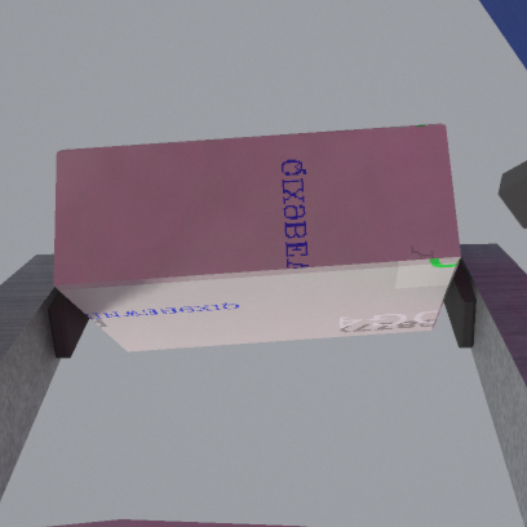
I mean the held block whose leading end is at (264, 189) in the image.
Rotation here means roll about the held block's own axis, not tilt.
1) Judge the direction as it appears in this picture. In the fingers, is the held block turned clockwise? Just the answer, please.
no
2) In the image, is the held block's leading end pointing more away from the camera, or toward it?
away
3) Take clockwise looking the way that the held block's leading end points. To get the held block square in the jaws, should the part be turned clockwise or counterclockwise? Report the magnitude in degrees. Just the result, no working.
2 degrees clockwise
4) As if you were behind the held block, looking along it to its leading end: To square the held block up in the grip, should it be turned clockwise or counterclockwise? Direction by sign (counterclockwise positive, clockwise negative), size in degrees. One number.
-2
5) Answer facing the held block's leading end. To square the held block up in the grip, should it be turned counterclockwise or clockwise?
counterclockwise
